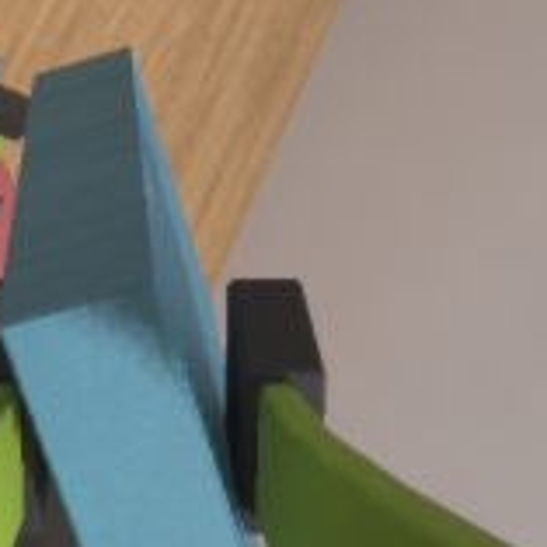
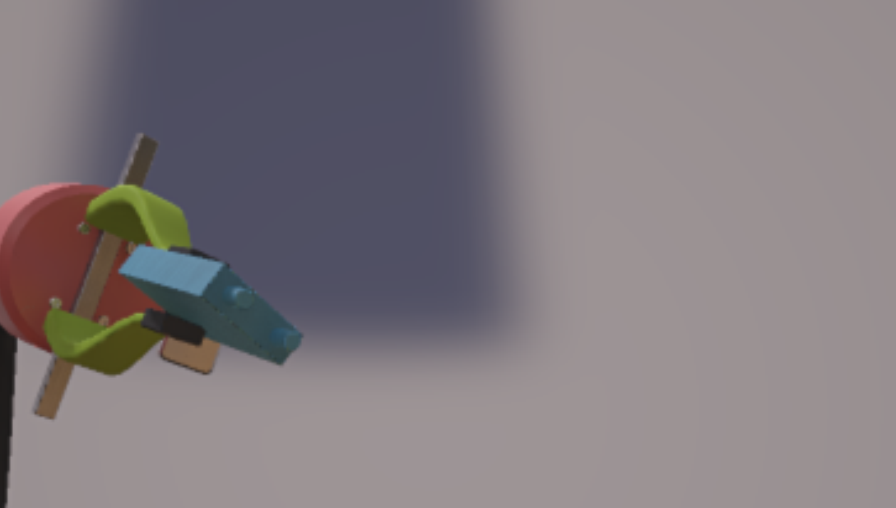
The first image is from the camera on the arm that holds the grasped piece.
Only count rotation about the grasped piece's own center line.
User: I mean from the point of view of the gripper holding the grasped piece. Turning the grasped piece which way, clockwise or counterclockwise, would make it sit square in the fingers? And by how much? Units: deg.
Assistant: clockwise, 17°
